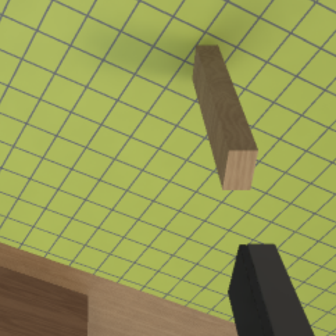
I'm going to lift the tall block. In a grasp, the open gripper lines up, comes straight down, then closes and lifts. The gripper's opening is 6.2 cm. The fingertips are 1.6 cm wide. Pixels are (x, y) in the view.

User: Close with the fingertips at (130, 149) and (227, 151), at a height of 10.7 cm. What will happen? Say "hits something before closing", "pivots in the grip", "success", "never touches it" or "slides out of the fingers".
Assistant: hits something before closing
